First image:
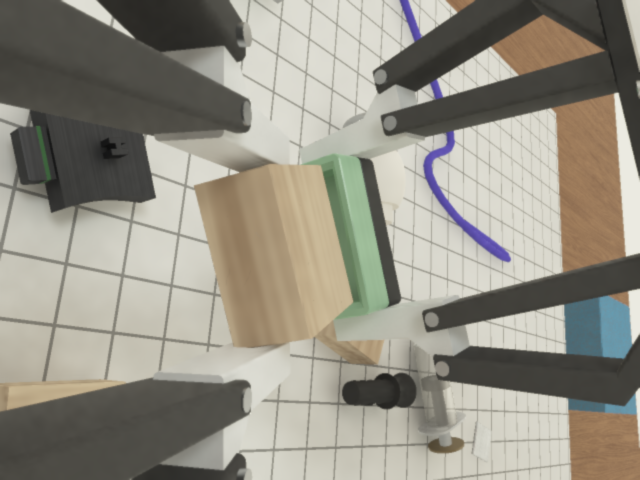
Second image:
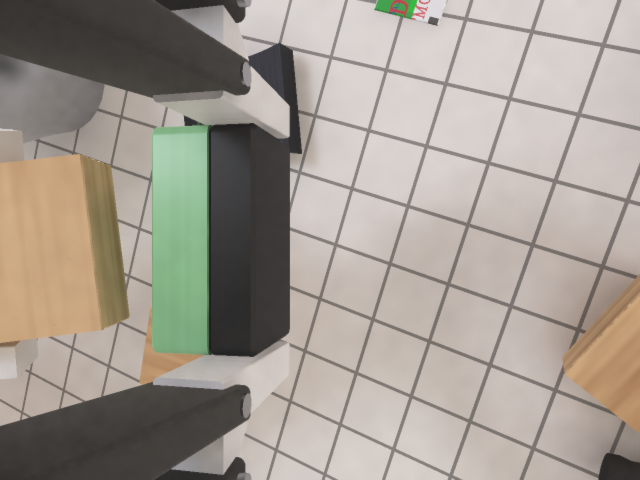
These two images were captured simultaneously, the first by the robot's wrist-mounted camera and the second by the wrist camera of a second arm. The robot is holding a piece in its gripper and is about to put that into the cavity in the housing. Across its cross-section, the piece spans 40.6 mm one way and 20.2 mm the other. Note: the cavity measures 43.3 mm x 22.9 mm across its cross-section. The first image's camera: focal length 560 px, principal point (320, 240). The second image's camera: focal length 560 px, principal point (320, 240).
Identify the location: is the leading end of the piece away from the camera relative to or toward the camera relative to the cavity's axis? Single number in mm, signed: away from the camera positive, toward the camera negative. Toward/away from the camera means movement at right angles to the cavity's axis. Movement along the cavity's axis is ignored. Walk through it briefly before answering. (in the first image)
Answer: The first image: leading end at (305, 241), cavity at (313, 242)
The second image: leading end at (107, 241), cavity at (181, 239)
Let g be the gap along the axis, d the offset away from the first image's camera, and s the offset downward in the first image
s ≈ -0.5 mm
In the first image it looks 2.2 mm out along the axis: 0.54 g + 0.84 d = 2.2
In the second image it looks 17.8 mm out along the axis: 0.9 g - 0.42 d - 0.05 s = 17.8
Solving: g = 16.1 mm, d = -7.8 mm
Final answer: -7.8
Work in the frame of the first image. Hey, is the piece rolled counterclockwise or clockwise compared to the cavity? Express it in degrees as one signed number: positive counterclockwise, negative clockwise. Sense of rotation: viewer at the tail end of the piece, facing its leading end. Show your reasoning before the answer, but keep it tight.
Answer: Across its leading end, its midline runs from (289, 173) to (321, 307)
Matched to the cavity, that would run from (288, 174) to (322, 307)
So it's rolled about 1° clockwise
Final answer: -1
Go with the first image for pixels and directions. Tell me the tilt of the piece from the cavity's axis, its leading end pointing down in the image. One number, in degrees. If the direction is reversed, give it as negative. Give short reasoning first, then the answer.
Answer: Leading end at (305, 241)
30 mm back along its center line: (264, 255)
If it were straight, that would be at (238, 246)
The difference has a component of 11.1 px down in the image
At about 4.05 px/mm, that's 11.1 / 4.05 = 2.7 mm
Its tail end leans asin(2.7 / 30) = 5° that way, so its leading end points up in the image
Final answer: -5
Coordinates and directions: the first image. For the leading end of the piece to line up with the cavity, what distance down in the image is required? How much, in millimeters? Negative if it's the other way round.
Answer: 0.5
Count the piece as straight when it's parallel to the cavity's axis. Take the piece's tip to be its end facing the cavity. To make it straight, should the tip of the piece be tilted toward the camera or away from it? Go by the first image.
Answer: The tip should be tilted 14° toward the camera.
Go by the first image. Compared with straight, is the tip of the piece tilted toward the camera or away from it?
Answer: The tip is tilted 14° away from the camera.
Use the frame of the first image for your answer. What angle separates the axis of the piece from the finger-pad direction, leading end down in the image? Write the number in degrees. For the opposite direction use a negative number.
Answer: -8
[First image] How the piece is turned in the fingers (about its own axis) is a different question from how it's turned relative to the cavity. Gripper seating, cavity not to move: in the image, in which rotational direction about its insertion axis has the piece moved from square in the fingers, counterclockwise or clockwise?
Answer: Counterclockwise
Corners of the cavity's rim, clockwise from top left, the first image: (273, 186), (329, 168), (356, 302), (297, 312)
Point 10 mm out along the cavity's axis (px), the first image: (295, 243)
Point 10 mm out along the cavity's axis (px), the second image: (145, 239)
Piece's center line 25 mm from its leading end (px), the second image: (5, 254)
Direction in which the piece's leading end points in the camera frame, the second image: [0.99, -0.12, 0.03]
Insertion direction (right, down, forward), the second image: [0.98, 0.00, -0.20]
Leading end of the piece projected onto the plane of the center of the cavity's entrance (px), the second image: (167, 241)
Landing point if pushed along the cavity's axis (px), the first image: (333, 238)
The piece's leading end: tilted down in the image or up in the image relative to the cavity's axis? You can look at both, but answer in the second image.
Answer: Up
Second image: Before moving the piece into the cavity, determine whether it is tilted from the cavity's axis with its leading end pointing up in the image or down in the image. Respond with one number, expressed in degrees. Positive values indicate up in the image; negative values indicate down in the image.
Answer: 7
